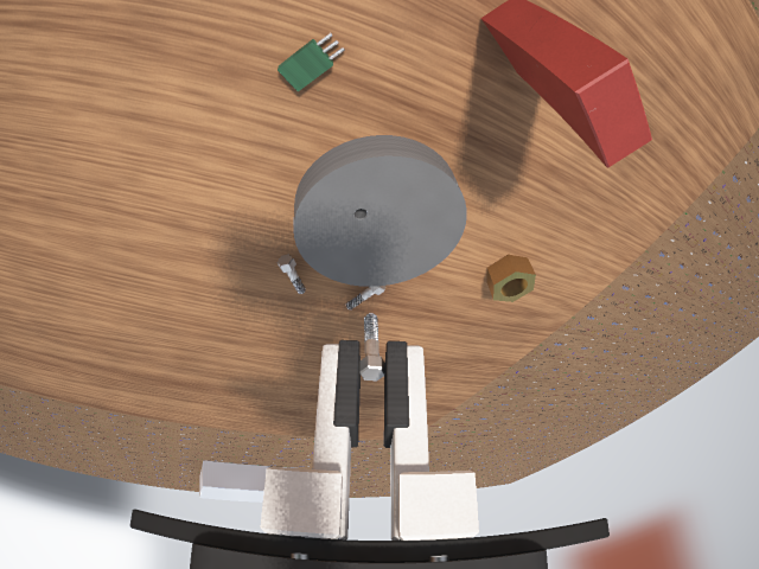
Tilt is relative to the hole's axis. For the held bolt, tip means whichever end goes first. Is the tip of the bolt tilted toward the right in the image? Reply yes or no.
yes
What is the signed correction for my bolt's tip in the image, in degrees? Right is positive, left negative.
-4°
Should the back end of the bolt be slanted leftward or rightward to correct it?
It should be slanted rightward.
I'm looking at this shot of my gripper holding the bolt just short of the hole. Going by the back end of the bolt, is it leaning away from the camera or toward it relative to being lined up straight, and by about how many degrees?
Toward the camera, 10°
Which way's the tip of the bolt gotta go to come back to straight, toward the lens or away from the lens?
Toward
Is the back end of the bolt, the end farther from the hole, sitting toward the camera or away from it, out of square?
Toward the camera
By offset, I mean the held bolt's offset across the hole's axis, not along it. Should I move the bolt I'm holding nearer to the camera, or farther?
I should move it nearer.
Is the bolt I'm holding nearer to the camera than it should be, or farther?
It's farther than it should be.
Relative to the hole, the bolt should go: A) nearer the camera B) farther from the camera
A
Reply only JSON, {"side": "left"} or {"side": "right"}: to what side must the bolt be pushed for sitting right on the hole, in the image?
{"side": "right"}
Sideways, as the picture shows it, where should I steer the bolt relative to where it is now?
Further right
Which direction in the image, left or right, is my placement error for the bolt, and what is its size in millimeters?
Left, 1.9 mm
